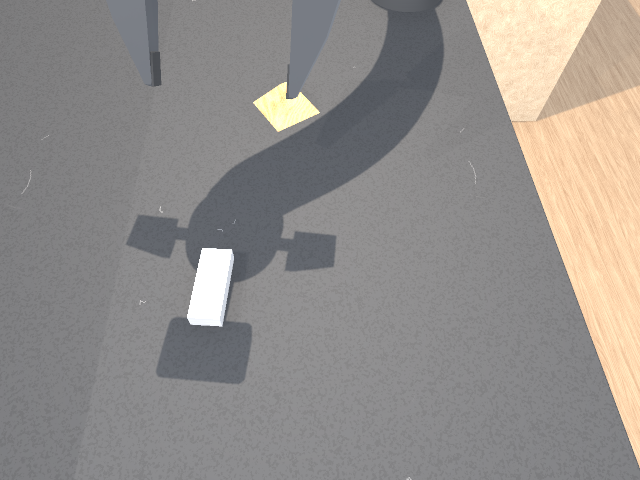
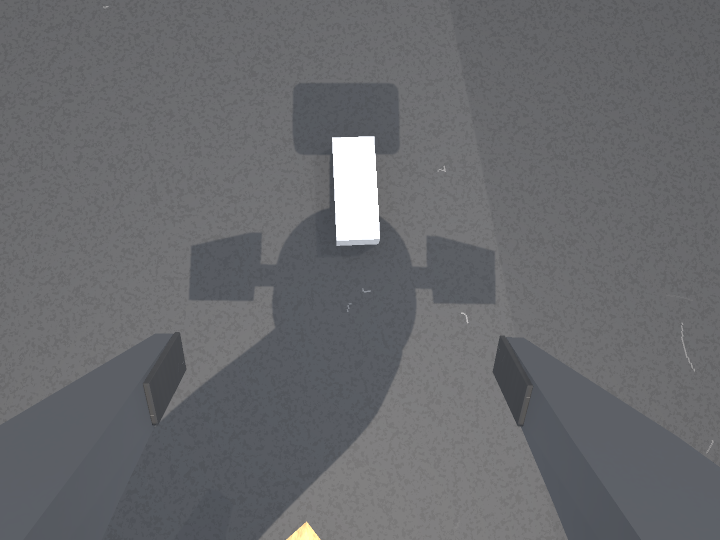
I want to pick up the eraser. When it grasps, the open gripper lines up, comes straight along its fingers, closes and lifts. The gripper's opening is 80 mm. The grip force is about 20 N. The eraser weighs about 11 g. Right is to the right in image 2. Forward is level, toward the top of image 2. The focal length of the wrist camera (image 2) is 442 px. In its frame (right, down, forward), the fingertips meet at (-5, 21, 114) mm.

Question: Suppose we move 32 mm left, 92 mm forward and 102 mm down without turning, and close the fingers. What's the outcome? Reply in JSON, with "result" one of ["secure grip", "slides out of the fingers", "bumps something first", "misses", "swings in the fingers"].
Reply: {"result": "bumps something first"}

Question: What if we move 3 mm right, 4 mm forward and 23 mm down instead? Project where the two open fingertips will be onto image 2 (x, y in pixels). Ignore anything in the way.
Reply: (221, 336) and (480, 338)

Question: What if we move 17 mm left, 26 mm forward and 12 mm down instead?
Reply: (146, 260) and (421, 264)
